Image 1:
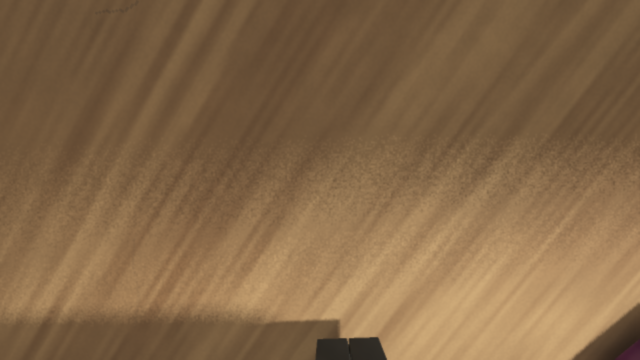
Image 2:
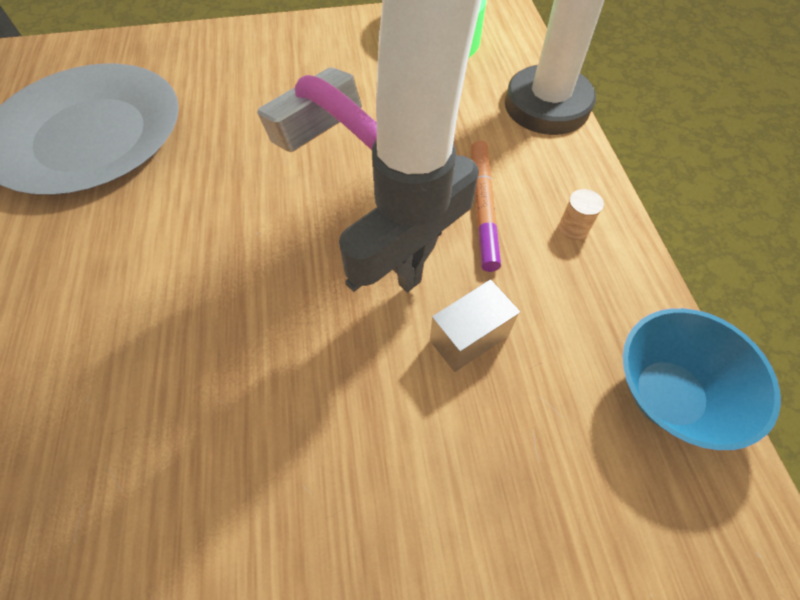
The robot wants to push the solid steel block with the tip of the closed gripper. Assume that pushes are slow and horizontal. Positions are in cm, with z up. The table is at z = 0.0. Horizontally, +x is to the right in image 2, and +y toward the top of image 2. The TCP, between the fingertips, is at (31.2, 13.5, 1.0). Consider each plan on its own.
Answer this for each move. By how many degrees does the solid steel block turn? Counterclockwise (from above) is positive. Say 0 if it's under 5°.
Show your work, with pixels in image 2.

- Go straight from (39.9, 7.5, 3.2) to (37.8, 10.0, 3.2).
Center of mass: (472, 326)
Path: (535, 338) to (501, 308)
Looking along the push, its line passes 2.1 cm right of the center of mass.
Pushing on the right turns it counterclockwise.
Answer: 24

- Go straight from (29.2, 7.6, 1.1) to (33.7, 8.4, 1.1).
Center of mass: (472, 326)
Path: (385, 350) to (444, 340)
Looking along the push, its line passes 0.3 cm right of the center of mass.
That leaves almost no lever to turn it.
Answer: 0

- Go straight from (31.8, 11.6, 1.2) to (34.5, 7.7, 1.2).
Center of mass: (472, 326)
Path: (419, 303) to (456, 348)
Looking along the push, its line passes 1.8 cm right of the center of mass.
Pushing on the right turns it counterclockwise.
Answer: 38
